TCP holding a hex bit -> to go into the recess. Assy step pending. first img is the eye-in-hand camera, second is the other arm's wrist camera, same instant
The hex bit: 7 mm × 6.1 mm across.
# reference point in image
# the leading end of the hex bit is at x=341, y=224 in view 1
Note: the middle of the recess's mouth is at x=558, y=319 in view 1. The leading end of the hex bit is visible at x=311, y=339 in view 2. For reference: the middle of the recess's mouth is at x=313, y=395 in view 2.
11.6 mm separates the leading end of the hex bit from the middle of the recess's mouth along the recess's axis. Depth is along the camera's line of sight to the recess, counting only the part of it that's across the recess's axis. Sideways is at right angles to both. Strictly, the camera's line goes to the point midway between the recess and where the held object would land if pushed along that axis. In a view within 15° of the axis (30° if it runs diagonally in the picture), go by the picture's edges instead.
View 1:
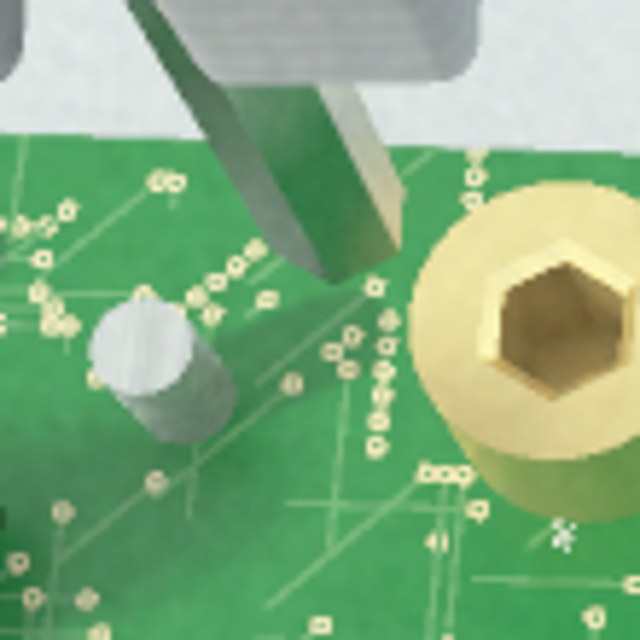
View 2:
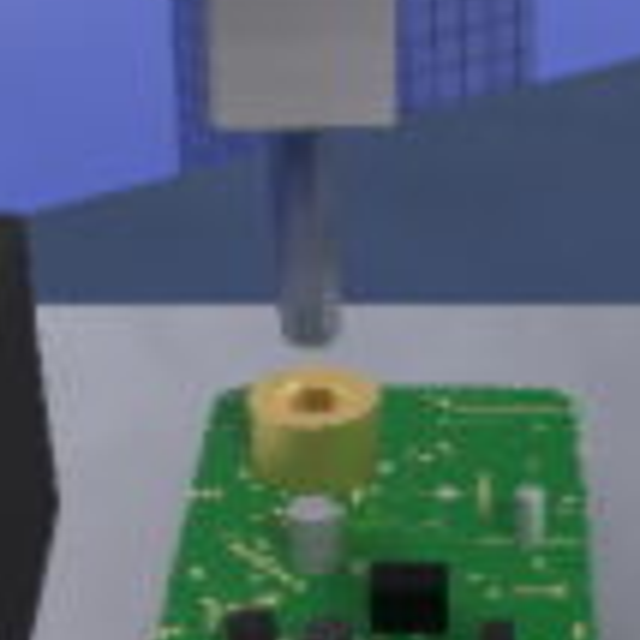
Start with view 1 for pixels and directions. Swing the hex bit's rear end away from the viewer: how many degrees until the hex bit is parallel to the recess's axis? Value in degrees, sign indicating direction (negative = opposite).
-1
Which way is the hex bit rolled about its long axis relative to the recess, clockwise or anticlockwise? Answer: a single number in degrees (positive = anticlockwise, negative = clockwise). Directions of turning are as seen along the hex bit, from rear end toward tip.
+3
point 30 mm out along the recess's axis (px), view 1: x=415, y=11
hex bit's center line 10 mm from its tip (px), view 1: x=284, y=116
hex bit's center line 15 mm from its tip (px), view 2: x=303, y=219
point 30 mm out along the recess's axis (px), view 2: x=305, y=165
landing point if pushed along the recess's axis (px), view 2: x=314, y=428
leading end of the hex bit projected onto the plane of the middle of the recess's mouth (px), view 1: x=402, y=326
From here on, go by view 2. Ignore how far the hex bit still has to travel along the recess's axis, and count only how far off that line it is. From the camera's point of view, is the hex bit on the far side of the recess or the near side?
The near side
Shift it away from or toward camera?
Away
